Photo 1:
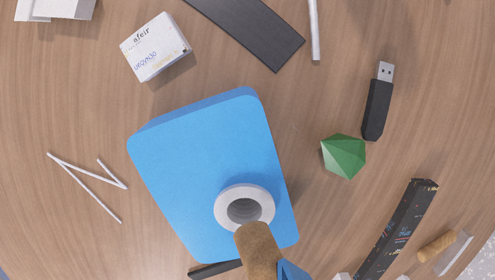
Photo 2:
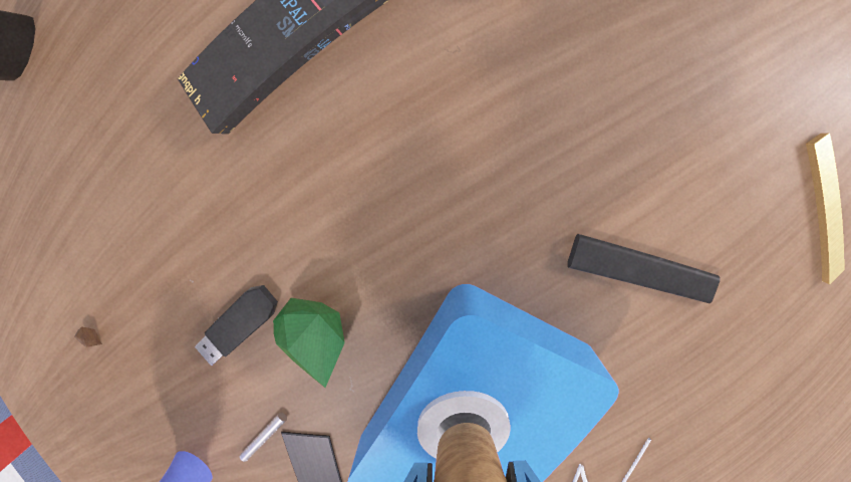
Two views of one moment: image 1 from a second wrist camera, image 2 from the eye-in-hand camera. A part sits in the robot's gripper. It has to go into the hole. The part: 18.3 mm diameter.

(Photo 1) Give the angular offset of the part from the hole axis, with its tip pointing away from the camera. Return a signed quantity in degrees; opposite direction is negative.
-16
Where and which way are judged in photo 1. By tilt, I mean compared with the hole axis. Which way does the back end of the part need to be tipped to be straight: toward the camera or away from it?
The back end needs to be tipped toward the camera.
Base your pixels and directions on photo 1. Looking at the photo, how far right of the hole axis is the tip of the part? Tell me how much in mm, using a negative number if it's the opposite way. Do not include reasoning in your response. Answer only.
2.1
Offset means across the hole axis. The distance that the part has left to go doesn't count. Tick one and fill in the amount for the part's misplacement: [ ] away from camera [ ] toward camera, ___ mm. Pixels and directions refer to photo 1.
Away from camera, 2.3 mm
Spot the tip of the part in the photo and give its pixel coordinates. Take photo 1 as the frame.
(249, 228)
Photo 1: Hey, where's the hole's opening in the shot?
(244, 212)
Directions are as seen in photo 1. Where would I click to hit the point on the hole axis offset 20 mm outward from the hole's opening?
(245, 239)
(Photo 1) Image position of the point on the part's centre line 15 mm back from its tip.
(260, 254)
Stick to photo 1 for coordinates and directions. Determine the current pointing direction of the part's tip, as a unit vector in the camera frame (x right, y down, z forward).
[-0.32, -0.58, 0.75]
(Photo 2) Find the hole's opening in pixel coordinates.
(463, 432)
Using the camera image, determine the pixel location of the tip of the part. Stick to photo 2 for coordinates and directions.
(465, 446)
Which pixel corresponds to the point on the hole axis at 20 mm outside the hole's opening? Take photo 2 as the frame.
(466, 473)
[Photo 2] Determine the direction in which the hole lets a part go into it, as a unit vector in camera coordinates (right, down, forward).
[0.06, -0.24, 0.97]
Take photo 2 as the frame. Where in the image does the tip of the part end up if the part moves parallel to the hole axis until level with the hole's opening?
(464, 426)
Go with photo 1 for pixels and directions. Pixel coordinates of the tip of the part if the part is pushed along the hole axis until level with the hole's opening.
(248, 215)
